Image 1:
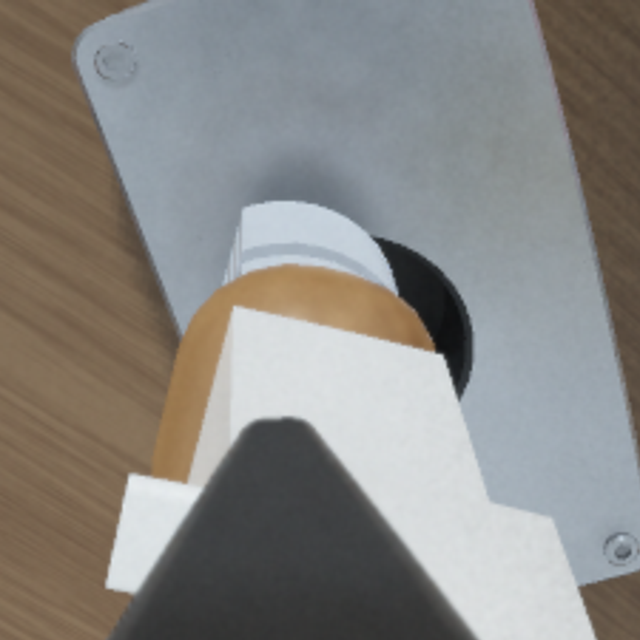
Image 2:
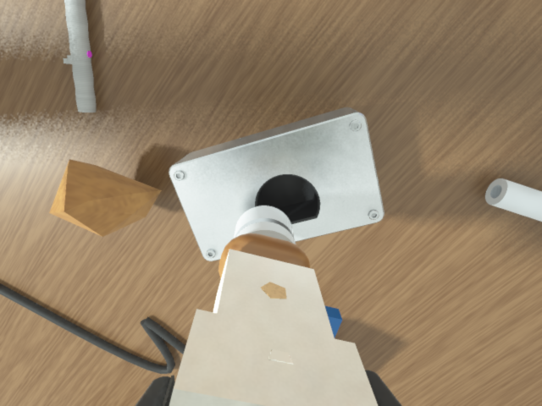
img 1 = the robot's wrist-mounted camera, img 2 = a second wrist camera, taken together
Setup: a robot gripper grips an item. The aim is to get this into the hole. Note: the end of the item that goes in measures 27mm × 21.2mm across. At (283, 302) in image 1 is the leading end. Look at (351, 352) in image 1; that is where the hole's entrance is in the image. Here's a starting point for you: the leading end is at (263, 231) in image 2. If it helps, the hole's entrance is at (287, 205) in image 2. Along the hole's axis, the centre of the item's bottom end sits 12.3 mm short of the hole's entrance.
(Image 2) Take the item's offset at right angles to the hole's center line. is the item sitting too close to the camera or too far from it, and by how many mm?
too far from the camera, 9.7 mm
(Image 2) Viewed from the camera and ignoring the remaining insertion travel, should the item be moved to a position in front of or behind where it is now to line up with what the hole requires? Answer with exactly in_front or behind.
in_front
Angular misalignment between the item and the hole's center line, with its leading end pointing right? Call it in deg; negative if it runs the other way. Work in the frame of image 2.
-5
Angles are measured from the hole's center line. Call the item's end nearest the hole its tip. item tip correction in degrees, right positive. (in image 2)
5
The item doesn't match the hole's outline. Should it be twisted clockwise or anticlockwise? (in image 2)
anticlockwise
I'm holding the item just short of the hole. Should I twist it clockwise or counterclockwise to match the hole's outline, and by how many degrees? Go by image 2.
Counterclockwise, 33 degrees.
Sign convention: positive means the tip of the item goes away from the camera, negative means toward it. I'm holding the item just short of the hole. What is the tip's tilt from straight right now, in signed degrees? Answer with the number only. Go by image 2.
2
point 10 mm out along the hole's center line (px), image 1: (354, 377)
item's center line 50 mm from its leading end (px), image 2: (265, 292)
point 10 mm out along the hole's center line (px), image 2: (287, 213)
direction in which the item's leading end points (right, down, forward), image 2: [-0.03, -0.33, 0.94]
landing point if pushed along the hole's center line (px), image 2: (265, 220)
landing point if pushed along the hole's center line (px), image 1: (284, 275)
